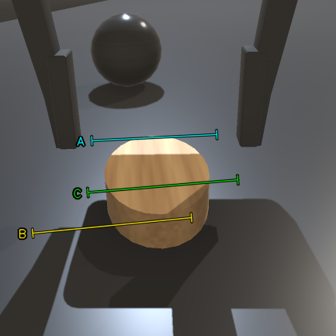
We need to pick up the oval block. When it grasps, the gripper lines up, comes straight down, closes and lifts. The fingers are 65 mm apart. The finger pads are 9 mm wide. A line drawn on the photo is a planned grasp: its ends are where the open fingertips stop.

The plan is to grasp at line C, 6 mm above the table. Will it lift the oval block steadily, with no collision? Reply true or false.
true
